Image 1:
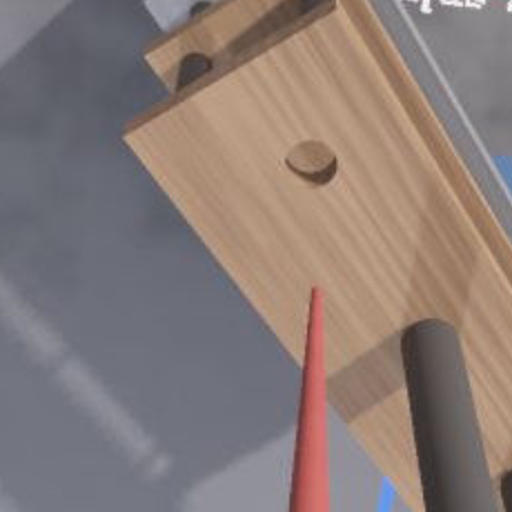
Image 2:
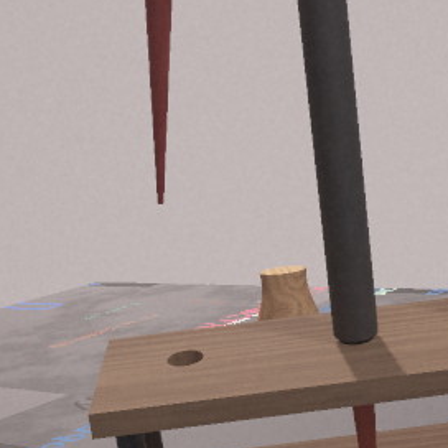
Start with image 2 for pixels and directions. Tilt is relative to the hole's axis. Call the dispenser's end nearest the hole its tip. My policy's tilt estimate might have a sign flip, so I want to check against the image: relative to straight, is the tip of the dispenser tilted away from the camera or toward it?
The tip is tilted away from the camera.
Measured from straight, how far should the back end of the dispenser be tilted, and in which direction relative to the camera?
9°, away from the camera
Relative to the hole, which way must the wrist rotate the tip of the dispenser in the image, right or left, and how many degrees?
Right, 7 degrees
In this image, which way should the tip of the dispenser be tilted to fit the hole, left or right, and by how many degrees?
Right, 7 degrees
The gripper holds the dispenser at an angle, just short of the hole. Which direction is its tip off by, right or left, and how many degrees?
Left, 7 degrees
